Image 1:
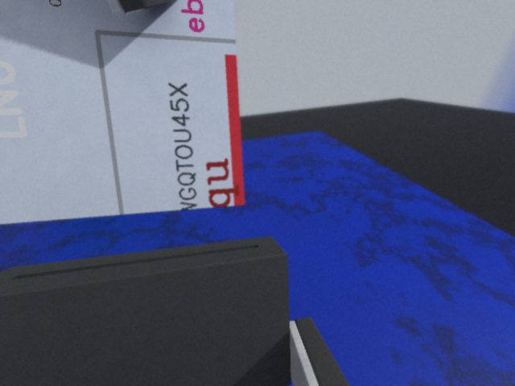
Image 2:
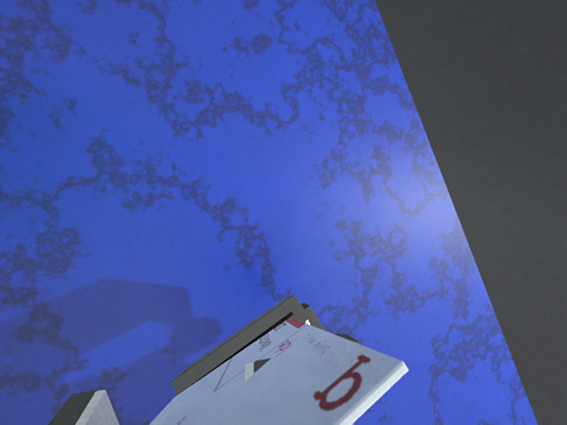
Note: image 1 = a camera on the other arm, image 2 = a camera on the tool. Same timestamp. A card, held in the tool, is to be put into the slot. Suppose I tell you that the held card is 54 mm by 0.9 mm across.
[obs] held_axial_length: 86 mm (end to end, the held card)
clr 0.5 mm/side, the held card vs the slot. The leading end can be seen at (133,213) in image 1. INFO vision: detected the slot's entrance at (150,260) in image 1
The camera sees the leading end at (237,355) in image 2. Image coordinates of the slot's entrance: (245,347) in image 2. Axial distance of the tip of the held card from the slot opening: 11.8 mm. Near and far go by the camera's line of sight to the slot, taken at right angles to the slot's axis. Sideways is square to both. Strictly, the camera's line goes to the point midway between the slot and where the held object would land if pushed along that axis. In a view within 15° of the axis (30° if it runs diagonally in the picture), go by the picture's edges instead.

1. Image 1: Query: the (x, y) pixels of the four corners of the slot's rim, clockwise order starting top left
(11,279), (20,275), (255,244), (257,247)
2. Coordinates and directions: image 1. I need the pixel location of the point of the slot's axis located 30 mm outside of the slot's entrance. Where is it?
(135,136)
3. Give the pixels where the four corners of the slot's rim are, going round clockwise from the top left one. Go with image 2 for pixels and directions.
(190,385), (290,311), (293,315), (192,389)
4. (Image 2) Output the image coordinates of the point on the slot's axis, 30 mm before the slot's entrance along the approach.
(240,362)
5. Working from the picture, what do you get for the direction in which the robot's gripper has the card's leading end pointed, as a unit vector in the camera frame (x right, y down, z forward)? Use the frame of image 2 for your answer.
[-0.10, 0.39, 0.91]
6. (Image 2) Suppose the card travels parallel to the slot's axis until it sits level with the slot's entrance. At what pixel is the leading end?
(240,349)
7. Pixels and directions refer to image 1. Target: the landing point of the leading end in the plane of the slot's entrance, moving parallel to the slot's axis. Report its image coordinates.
(139,260)
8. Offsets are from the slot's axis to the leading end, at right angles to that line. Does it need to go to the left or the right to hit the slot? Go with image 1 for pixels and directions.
right
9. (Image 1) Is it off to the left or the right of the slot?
left
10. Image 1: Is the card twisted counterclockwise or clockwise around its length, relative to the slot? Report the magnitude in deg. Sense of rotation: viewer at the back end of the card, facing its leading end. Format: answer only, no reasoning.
clockwise, 2°
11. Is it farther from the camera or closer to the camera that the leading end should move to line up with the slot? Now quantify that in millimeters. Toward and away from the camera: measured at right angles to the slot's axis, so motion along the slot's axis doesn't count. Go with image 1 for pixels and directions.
closer, 1.5 mm
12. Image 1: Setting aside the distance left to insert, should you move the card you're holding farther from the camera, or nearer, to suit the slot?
Nearer
